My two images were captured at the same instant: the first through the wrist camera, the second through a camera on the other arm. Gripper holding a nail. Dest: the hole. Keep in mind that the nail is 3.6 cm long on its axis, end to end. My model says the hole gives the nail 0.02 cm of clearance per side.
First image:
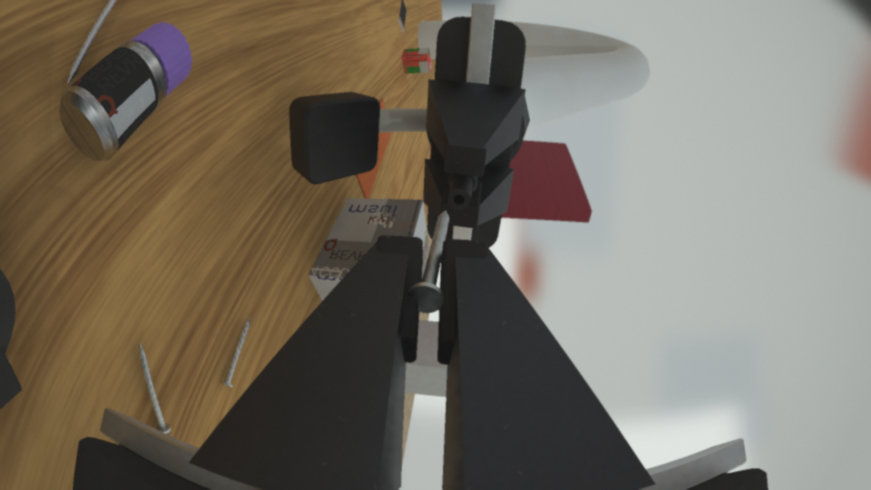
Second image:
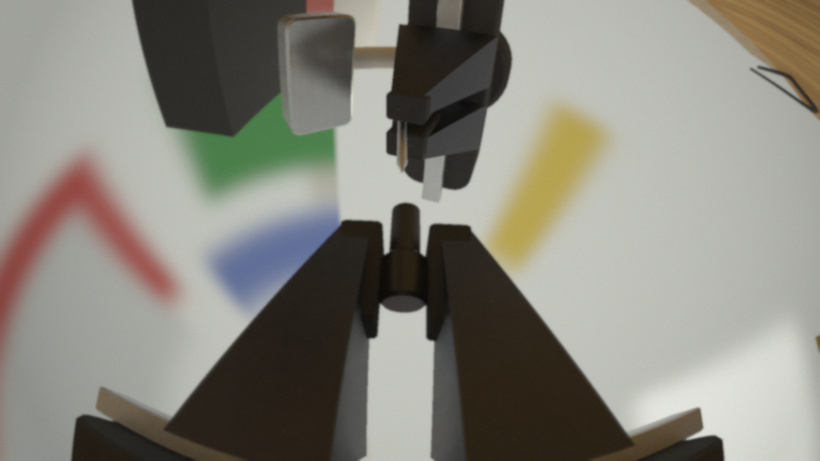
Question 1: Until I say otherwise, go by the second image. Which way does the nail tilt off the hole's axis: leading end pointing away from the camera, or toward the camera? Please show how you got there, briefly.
Leading end at (402, 172)
20 mm back along its center line: (402, 131)
If it were straight, that would be at (404, 129)
The difference has a component of 1.8 px away from the camera
At about 2.68 px/mm, that's 1.8 / 2.68 = 0.7 mm
Its back end leans asin(0.7 / 20) = 2° that way, so its leading end points toward the camera
So: toward
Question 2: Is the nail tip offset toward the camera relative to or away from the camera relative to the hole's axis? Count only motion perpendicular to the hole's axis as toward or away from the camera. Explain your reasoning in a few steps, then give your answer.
The second image: leading end at (402, 172), hole at (406, 212)
The first image: leading end at (445, 211), hole at (458, 199)
Let g be the gap along the axis, d the offset away from the second image's camera, and s the offset to the right in the second image
s ≈ -1.5 mm
In the second image it looks 10.2 mm out along the axis: 0.75 g - 0.66 d - 0.01 s = 10.2
In the first image it looks -2.8 mm across the axis (right is positive): 0.99 d + 0.13 s = -2.8
Solving: g = 11.3 mm, d = -2.6 mm
So: toward
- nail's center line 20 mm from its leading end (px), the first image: (436, 251)
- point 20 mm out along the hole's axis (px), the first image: (451, 234)
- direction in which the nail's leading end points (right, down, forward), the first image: [0.10, -0.50, 0.86]
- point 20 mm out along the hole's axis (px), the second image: (408, 159)
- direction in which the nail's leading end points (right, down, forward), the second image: [0.04, 0.76, -0.64]
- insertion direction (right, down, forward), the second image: [0.00, 0.78, -0.62]
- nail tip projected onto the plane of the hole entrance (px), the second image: (400, 204)
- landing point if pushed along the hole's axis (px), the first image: (450, 194)
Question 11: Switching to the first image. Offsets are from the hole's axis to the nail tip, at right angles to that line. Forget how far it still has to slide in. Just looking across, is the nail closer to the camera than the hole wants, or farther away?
closer
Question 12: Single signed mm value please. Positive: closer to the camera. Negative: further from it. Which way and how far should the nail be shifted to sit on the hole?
-1.0
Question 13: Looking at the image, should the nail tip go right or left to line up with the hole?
right
